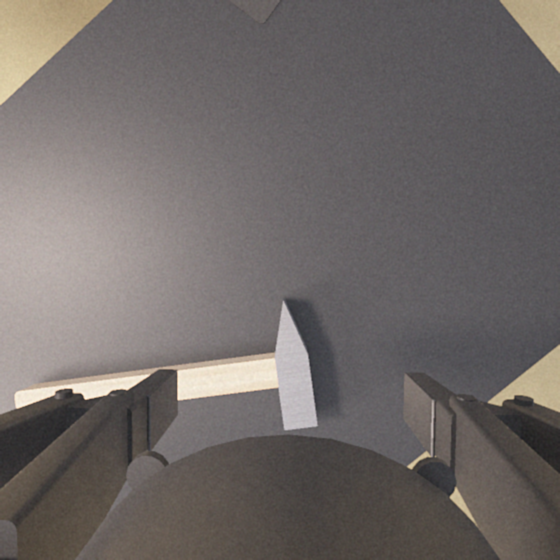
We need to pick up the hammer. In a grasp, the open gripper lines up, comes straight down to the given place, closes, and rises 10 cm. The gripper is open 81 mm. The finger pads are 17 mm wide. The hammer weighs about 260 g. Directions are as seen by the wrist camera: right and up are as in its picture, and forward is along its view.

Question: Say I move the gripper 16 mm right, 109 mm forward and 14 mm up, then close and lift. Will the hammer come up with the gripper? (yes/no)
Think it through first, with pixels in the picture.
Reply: Open fingertips: (247, 320) and (372, 322)
Their height above the table: 14 mm
Way in: clear.
The fingers overlap it by 7 mm from their tips.
Width at the pads: 12 mm
Once gripped, the pads press on it about 15° from head-on.
Weight: about 260 g
Center of mass: (275, 374), 36 mm horizontally from the middle of where it's gripped
The pads can hold that.
Answer: yes

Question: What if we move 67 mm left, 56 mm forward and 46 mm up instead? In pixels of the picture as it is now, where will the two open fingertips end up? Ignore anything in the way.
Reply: (76, 269) and (234, 270)

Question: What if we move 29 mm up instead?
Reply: (177, 312) and (403, 314)

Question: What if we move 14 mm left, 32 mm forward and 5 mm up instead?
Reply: (166, 358) and (349, 361)

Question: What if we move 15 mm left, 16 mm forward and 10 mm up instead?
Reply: (150, 356) and (352, 359)
